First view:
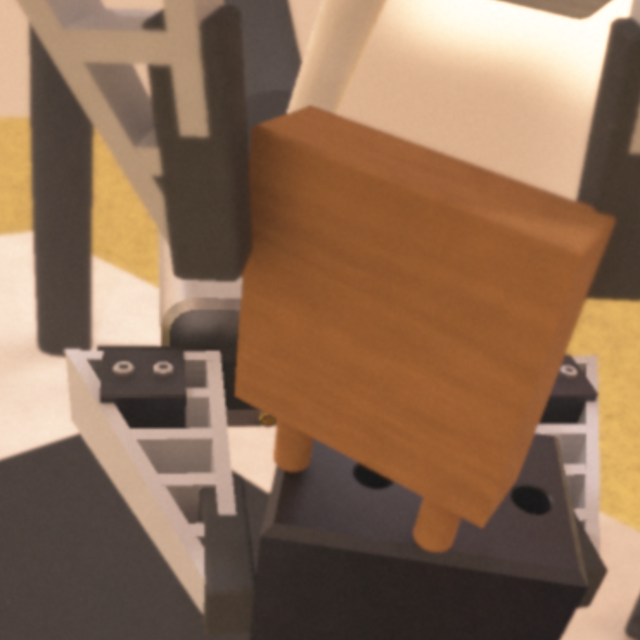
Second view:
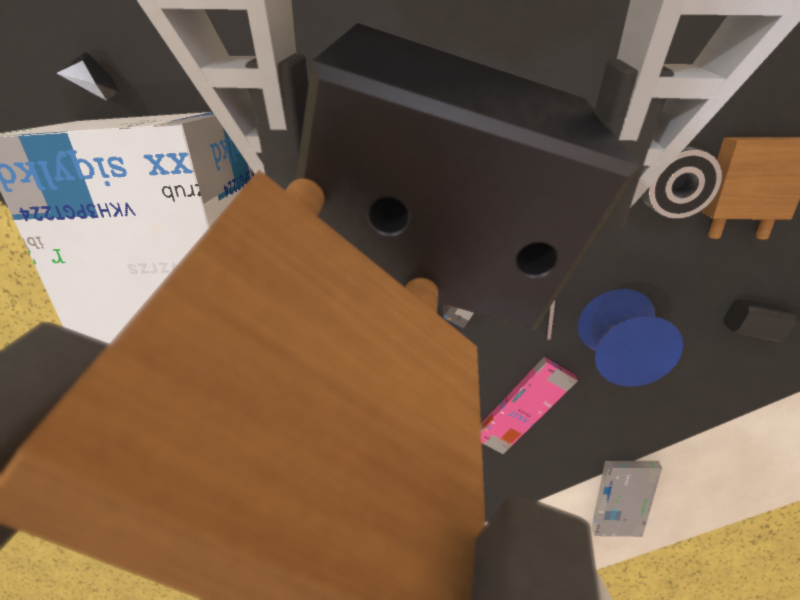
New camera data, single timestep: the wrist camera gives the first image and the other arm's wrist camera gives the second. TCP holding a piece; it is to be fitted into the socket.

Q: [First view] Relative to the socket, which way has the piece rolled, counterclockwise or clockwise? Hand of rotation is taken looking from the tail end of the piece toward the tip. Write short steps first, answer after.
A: Across its tip, its midline runs from (276, 453) to (449, 548)
Matched to the socket, that would run from (258, 482) to (459, 514)
So it's rolled about 28° clockwise
Answer: clockwise
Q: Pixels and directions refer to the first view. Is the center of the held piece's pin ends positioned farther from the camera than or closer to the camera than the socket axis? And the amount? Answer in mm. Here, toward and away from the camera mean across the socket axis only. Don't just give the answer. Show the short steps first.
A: The first view: tip at (359, 498), socket at (453, 486)
The second view: tip at (367, 245), socket at (463, 238)
Let g be the gap along the axis, d the offset away from the first view's camera, and s the offset to the right in the first view
s ≈ -14.1 mm
In the first view it looks -6.4 mm out along the axis: 0.74 g + 0.67 d + 0.05 s = -6.4
In the second view it looks 0.4 mm out along the axis: 0.51 g - 0.74 d + 0.44 s = 0.4
Solving: g = 0.2 mm, d = -8.8 mm
Answer: 8.8 mm closer
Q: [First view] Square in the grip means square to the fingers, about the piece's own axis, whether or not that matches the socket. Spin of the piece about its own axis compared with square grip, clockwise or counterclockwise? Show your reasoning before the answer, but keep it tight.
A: Across its tip, its midline runs from (276, 453) to (449, 548)
Square in the fingers, that would run from (258, 482) to (459, 514)
So it's rolled about 28° clockwise
Answer: clockwise
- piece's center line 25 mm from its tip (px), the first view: (386, 373)
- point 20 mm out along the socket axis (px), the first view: (483, 391)
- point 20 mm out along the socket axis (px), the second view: (465, 314)
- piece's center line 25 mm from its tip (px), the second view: (338, 344)
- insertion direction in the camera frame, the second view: [0.10, -0.62, 0.78]
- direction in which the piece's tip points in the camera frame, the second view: [0.10, -0.62, 0.78]
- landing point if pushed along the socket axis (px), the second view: (367, 244)
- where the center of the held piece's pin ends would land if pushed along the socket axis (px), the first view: (359, 499)
